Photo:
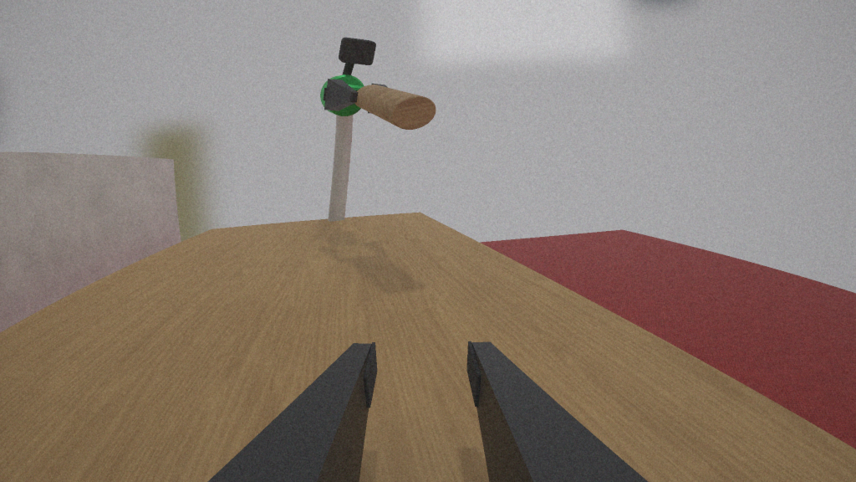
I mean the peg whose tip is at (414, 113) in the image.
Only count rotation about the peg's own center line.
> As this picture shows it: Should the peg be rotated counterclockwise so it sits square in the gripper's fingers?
no
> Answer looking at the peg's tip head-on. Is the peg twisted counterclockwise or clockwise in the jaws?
counterclockwise
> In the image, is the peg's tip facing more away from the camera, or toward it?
toward
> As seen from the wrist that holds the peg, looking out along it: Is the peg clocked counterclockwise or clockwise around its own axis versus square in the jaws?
clockwise
